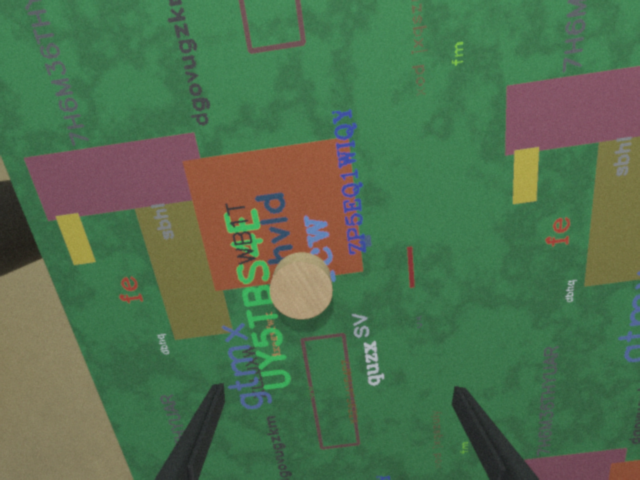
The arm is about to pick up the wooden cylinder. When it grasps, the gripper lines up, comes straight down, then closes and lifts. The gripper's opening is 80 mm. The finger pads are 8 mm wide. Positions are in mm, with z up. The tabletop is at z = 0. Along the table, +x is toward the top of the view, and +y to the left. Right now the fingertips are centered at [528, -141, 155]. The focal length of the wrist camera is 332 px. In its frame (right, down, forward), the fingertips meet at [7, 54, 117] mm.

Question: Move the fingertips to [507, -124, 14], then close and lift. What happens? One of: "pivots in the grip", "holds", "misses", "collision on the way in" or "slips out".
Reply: holds
